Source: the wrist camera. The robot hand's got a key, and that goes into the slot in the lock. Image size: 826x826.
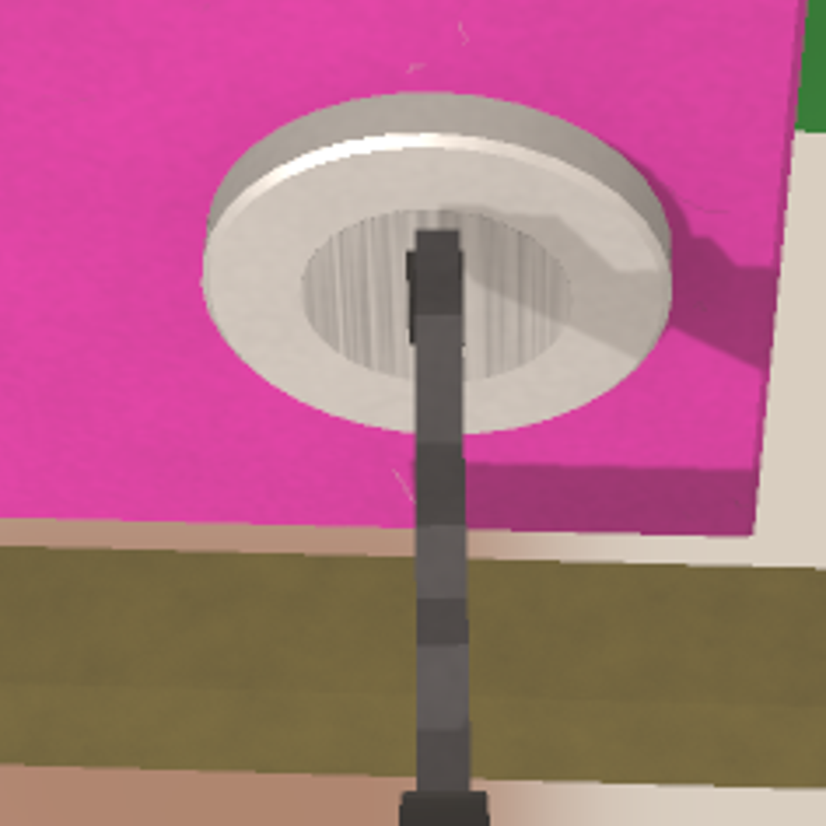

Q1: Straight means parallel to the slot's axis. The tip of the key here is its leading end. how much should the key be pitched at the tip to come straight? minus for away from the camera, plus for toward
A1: -4°

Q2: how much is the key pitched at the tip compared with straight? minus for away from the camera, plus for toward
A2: +4°

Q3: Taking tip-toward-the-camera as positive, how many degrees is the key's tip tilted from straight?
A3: 4 degrees

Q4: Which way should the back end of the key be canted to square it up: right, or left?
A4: It should be canted left.

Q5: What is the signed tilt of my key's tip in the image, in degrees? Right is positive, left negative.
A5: -3°

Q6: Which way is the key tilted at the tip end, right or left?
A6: Left

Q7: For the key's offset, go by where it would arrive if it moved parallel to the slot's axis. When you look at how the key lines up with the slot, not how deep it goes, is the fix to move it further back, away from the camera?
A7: Yes

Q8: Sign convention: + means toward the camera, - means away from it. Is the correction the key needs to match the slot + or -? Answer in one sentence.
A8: The correction is -.
